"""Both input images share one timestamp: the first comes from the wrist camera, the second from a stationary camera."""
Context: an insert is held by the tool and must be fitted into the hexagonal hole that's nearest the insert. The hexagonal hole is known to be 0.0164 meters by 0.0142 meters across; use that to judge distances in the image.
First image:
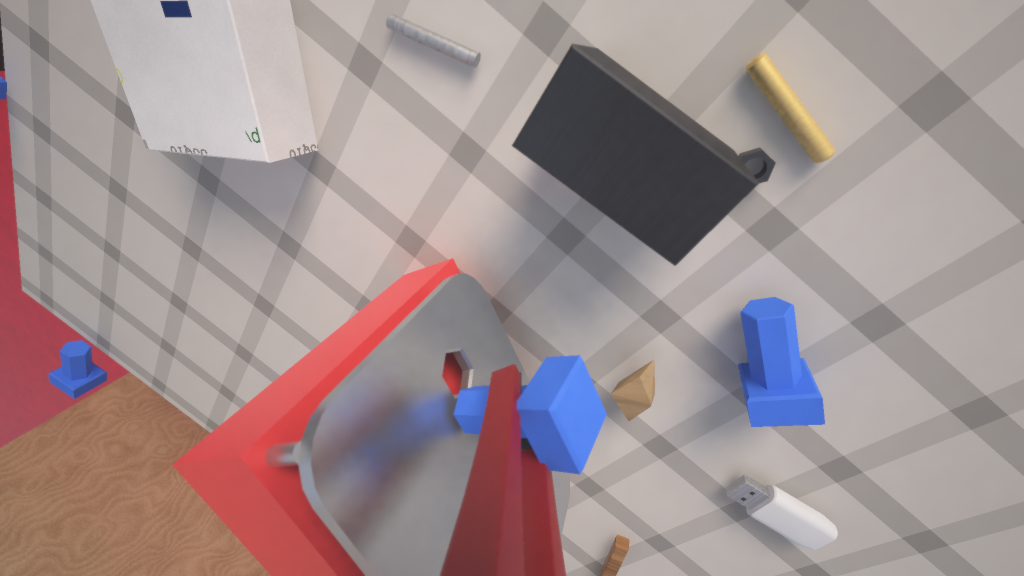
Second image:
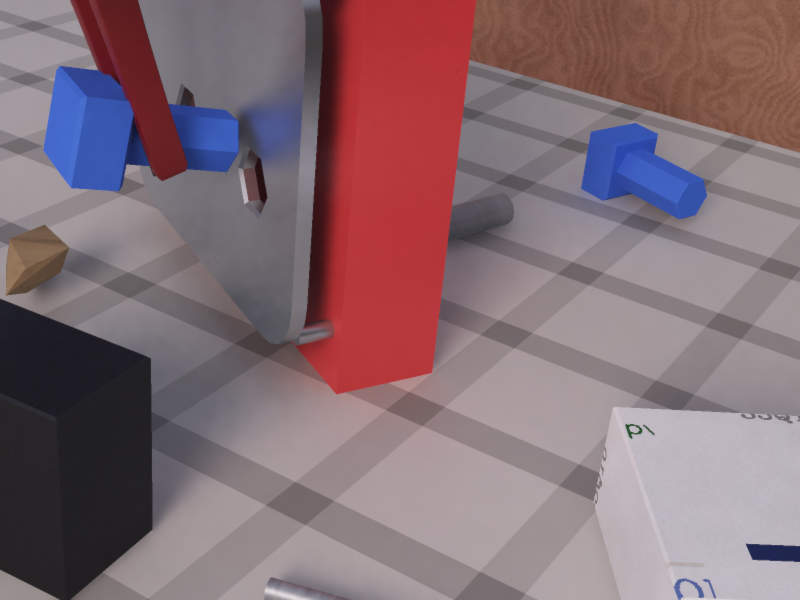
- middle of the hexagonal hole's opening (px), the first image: [458, 372]
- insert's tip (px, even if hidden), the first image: [469, 408]
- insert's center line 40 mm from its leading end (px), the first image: [577, 412]
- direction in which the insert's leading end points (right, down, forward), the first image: [-0.79, 0.15, 0.60]
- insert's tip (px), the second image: [227, 141]
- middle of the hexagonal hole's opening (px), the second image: [252, 182]
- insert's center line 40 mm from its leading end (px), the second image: [68, 126]
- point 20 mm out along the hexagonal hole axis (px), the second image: [174, 192]
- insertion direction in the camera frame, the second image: [0.87, -0.17, 0.46]
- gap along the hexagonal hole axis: 0.26 cm
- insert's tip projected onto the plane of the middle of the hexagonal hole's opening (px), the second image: [237, 140]
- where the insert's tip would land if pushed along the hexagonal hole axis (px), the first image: [463, 409]
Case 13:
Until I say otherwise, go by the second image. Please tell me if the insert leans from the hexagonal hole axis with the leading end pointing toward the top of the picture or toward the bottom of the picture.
down
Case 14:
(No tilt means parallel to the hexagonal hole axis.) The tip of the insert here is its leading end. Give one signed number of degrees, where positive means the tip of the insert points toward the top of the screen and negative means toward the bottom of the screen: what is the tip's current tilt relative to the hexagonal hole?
-11
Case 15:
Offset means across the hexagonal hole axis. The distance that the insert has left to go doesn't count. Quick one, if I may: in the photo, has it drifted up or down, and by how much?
Up, 10.7 mm
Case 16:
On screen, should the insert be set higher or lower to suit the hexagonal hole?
lower
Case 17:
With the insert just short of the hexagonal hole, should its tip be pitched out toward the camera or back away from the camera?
Out toward the camera
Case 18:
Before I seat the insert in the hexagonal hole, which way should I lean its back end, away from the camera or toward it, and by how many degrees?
Away from the camera, by 5 degrees.
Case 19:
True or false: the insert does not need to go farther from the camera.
True
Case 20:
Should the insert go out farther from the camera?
No
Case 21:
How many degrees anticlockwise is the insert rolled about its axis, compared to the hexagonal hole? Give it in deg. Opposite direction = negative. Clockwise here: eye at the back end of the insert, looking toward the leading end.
1
